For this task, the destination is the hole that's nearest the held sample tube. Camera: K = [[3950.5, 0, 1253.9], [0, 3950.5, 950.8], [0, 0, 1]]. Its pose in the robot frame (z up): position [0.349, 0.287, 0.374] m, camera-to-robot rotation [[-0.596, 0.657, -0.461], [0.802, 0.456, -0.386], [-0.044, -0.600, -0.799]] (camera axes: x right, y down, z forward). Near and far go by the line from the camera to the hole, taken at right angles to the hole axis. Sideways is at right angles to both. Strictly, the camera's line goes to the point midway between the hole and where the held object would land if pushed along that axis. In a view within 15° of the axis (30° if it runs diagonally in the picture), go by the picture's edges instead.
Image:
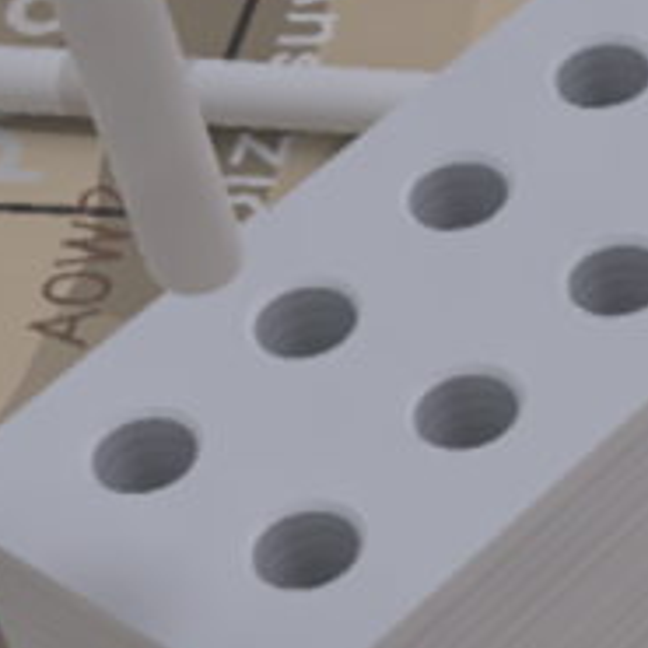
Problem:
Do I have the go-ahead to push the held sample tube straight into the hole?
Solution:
No. Move the held sample tube 1 mm right. Then guide it straight in.

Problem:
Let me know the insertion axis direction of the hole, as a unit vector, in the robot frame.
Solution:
[0.00, 0.00, -1.00]

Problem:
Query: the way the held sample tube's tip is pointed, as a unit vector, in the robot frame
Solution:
[0.00, 0.00, -1.00]
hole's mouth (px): x=304, y=544
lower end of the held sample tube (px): x=199, y=265
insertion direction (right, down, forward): [0.04, 0.60, 0.80]
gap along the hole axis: 39 mm
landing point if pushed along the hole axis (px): x=298, y=550
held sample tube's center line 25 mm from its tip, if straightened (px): x=125, y=53
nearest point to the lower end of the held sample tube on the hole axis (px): x=205, y=259
